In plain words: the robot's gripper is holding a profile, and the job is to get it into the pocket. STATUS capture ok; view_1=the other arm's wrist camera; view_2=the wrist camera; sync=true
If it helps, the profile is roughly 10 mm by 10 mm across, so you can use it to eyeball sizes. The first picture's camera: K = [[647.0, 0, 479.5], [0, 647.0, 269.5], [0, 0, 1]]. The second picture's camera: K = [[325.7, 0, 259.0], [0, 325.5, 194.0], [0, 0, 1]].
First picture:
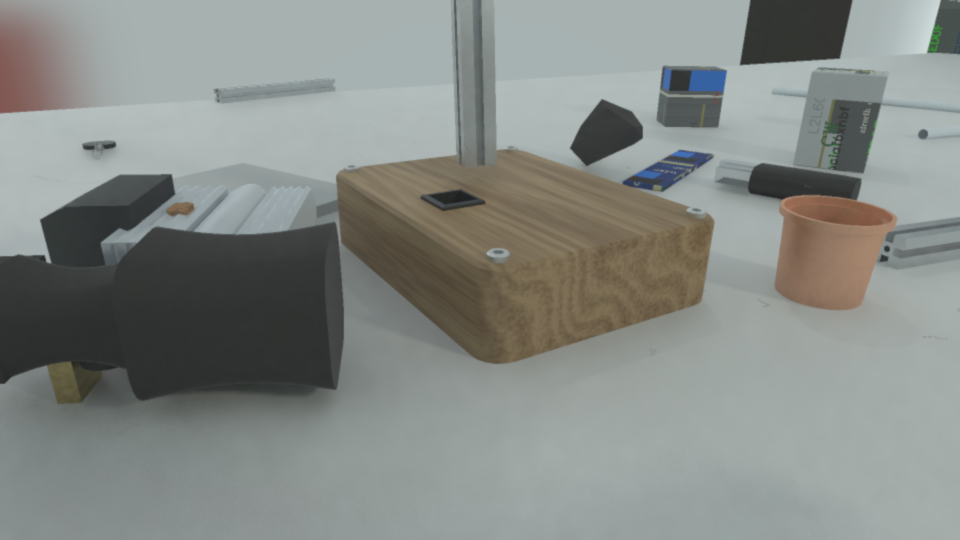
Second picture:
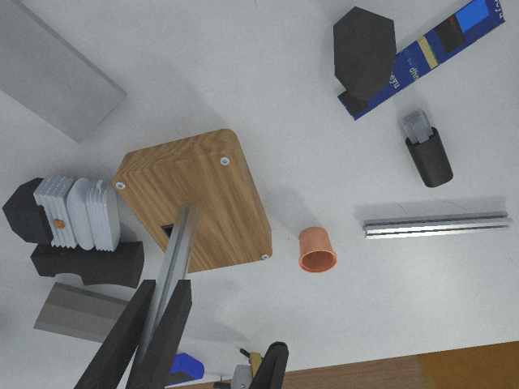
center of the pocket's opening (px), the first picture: (452,197)
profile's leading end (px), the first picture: (476,164)
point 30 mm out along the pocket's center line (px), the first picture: (452,83)
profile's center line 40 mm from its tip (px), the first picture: (472,25)
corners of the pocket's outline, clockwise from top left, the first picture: (427,195), (459,190), (478,199), (445,204)
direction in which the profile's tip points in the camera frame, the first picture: [0.03, 0.95, 0.32]
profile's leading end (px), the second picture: (189,210)
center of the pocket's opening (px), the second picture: (174,232)
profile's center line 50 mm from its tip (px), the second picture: (171,281)
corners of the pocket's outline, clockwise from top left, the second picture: (163,228), (178,225), (185,235), (170,238)
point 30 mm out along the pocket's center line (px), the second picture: (165,272)
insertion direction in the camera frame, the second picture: [-0.02, -0.67, 0.74]
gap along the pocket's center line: 3.1 mm
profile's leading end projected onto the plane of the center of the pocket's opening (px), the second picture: (190,207)
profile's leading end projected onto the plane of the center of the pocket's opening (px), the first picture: (476,174)

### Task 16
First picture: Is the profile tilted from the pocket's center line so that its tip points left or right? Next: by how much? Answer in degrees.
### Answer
right, 2 degrees

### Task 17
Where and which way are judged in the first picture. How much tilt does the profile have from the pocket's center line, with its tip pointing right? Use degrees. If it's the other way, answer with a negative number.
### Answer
+2

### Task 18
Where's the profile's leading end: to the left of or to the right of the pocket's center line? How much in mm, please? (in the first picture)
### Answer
right, 6.8 mm

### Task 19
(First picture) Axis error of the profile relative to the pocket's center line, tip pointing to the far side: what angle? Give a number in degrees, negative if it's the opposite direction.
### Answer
-4

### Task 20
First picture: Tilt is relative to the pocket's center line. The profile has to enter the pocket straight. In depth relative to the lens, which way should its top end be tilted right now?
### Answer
Toward the lens

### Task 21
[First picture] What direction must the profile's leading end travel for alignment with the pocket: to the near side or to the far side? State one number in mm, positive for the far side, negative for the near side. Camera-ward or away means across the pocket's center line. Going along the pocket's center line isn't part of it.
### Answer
-25.0

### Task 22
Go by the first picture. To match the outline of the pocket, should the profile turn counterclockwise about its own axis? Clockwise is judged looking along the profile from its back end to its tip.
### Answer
yes

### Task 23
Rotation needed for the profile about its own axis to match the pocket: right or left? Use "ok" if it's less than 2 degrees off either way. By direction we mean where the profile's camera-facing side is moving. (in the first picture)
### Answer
right

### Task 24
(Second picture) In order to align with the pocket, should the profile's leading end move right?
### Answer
no
